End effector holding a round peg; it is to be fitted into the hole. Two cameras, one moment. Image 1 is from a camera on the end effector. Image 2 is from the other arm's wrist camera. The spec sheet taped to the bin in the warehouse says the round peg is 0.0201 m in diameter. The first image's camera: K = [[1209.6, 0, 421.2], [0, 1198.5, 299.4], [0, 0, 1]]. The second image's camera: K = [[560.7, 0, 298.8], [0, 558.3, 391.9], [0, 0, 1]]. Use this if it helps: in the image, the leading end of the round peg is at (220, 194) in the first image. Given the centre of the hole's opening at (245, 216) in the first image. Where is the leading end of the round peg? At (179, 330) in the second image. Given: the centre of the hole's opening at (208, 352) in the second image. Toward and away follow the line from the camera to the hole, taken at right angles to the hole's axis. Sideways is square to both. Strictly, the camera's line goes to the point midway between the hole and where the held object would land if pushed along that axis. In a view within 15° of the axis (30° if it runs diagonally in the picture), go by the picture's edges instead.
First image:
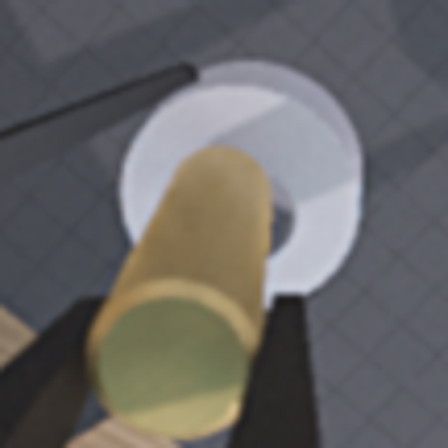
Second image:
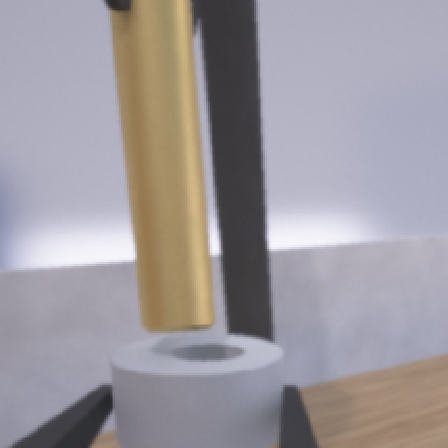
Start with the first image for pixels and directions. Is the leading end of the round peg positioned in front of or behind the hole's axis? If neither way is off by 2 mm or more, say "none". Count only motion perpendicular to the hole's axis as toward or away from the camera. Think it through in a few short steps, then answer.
The first image: tip at (220, 194), hole at (245, 216)
The second image: tip at (179, 330), hole at (208, 352)
Let g be the gap along the axis, d the offset away from the first image's camera, and s the offset to the right in the first image
s ≈ -6.0 mm
In the first image it looks -2.4 mm out along the axis: 0.34 g + 0.94 d + 0.03 s = -2.4
In the second image it looks 6.3 mm out along the axis: 0.97 g - 0.2 d + 0.12 s = 6.3
Solving: g = 6.3 mm, d = -4.6 mm
Answer: In front
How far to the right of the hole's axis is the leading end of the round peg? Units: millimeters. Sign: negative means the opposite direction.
-6.0
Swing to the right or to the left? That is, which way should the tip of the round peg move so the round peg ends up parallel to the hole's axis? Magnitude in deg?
Right, 2°
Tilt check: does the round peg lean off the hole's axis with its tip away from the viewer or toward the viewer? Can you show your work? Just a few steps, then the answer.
If it were straight, the round peg would be seen about 19° from end-on
It's seen about 12° from end-on
Its back end leans 19 - 12 = 7° toward the viewer, so its tip points away from the viewer
Answer: Away
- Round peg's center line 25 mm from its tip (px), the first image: (212, 222)
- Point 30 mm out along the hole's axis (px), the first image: (227, 269)
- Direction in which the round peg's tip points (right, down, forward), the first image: [-0.10, -0.28, 0.95]
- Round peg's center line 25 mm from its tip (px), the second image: (171, 236)
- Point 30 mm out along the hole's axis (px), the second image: (204, 241)
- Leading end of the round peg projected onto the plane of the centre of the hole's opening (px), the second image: (181, 352)
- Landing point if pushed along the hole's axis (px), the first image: (224, 185)
